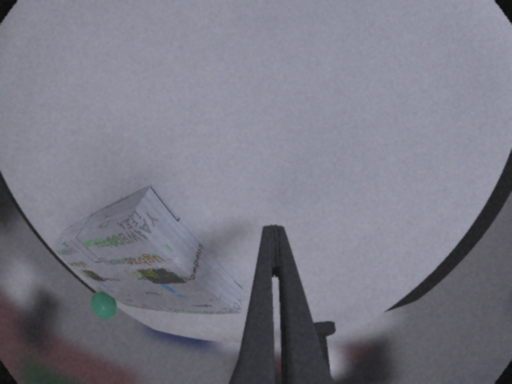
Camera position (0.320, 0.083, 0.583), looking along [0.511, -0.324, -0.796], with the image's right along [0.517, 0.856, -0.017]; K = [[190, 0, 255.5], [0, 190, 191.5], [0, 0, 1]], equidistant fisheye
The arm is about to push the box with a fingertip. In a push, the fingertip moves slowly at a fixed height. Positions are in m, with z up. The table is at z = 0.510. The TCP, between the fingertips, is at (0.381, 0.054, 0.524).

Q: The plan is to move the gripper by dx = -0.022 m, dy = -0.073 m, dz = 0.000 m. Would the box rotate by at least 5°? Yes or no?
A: Yes

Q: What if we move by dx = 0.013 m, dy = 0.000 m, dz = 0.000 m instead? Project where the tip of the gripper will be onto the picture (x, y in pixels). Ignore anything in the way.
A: (284, 245)
